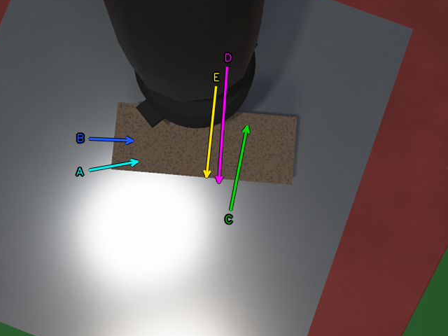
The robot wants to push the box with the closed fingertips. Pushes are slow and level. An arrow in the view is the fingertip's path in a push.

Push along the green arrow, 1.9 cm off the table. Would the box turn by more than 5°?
Yes.
